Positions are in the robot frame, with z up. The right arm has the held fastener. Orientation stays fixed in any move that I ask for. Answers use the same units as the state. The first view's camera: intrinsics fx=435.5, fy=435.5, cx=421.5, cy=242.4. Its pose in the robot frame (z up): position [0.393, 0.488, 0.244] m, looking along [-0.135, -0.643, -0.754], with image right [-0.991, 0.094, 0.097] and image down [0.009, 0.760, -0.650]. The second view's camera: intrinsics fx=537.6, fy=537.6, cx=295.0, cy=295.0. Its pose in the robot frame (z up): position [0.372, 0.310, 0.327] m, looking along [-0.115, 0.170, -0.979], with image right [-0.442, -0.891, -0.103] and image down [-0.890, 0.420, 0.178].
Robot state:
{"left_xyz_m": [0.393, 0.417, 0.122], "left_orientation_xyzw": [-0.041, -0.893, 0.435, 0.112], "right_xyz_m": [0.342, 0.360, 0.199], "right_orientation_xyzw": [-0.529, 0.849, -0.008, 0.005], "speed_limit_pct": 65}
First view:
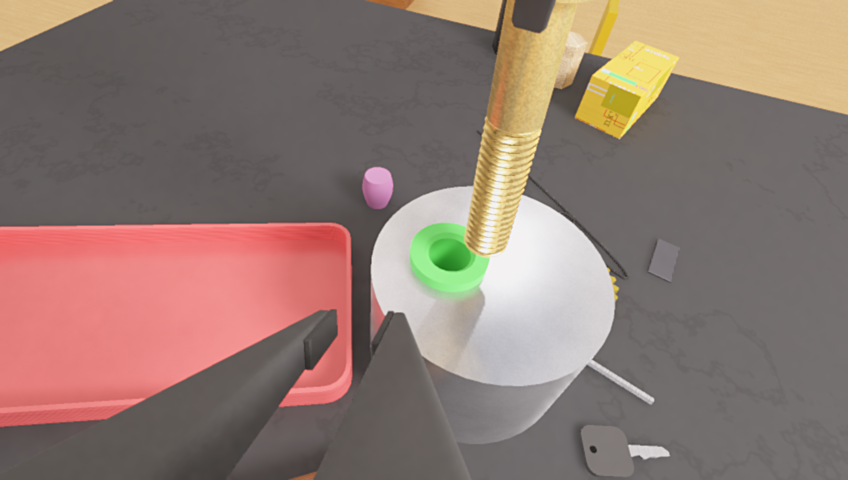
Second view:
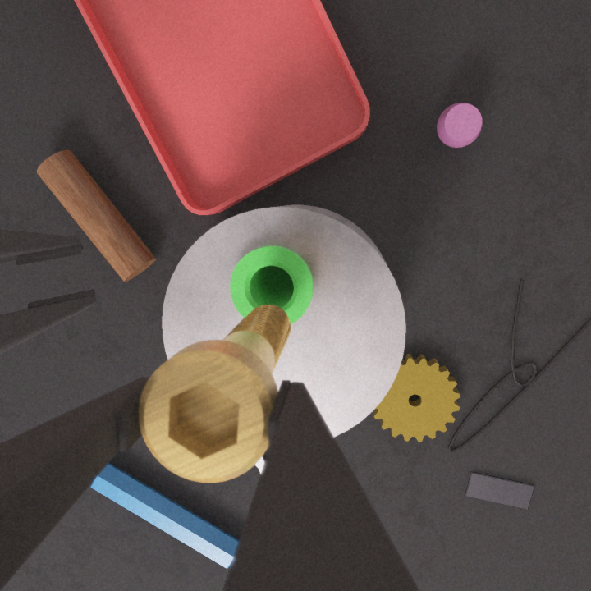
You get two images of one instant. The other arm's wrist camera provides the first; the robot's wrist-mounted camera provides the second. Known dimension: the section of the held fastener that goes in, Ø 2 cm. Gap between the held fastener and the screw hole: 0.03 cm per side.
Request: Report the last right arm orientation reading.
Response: [-0.529, 0.849, -0.008, 0.005]
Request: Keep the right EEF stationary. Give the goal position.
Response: [0.342, 0.360, 0.199]
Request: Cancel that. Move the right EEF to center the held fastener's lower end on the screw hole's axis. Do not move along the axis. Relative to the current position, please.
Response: [0.013, -0.006, 0.000]
